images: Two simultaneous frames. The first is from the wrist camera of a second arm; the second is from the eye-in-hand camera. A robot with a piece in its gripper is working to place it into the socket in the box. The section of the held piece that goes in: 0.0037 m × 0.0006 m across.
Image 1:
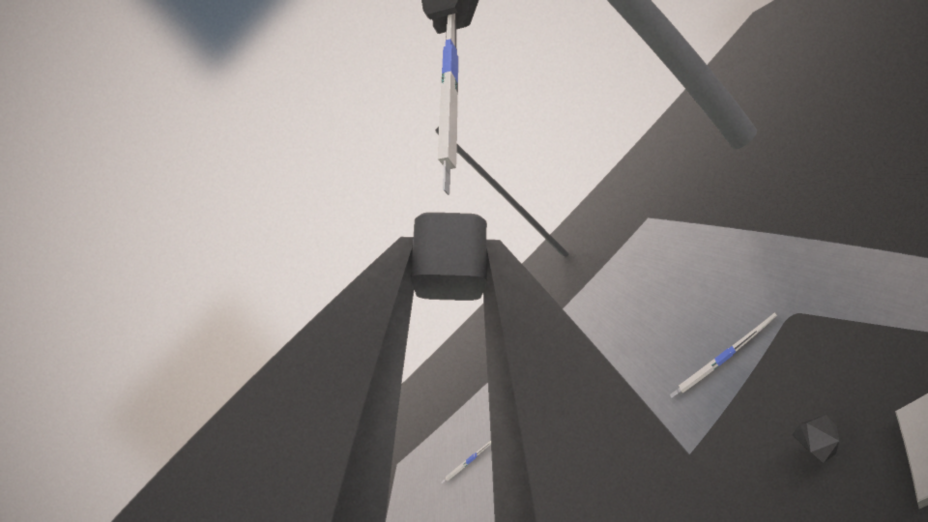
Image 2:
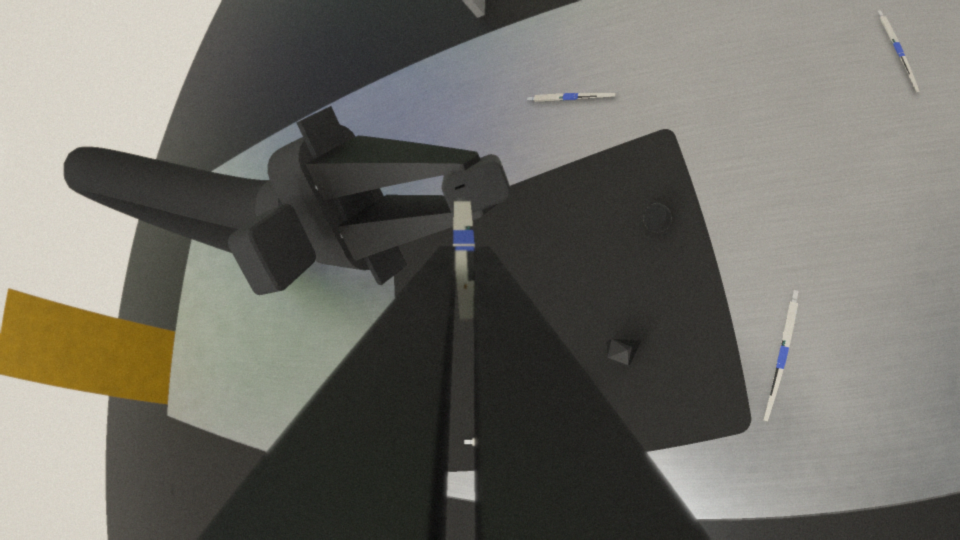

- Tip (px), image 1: (446,192)
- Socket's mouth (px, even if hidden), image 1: (435,222)
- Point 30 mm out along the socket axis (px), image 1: (440,125)
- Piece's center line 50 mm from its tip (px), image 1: (450,56)
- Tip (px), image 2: (462,198)
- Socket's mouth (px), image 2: (459,187)
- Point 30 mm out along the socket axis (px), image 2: (458,210)
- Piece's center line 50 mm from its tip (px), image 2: (463,245)
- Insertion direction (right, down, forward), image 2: [-0.02, -0.43, 0.90]
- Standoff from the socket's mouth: 0.009 m
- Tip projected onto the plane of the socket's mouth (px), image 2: (462,192)
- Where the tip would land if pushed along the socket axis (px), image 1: (445,222)
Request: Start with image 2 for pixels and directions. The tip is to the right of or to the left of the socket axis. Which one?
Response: Right
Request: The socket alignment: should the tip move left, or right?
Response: Left
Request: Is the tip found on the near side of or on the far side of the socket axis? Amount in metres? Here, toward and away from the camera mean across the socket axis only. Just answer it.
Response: Far side, 0.002 m
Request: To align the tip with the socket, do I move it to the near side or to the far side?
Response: Near side
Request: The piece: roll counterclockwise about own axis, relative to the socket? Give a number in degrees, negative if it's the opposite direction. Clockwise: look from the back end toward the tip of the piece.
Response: -22
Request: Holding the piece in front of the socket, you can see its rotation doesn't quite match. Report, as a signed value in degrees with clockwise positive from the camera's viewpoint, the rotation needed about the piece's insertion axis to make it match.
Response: -22 degrees
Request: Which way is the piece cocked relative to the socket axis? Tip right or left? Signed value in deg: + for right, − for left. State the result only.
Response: -1
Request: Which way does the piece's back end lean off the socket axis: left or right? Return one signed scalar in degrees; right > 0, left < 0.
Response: 1
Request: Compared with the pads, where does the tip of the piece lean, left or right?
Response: Left
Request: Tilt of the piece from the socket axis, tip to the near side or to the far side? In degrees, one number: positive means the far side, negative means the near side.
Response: 1
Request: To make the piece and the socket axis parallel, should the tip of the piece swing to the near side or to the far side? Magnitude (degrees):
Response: Near side, 1°
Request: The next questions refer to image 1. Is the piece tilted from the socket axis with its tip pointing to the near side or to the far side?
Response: Near side
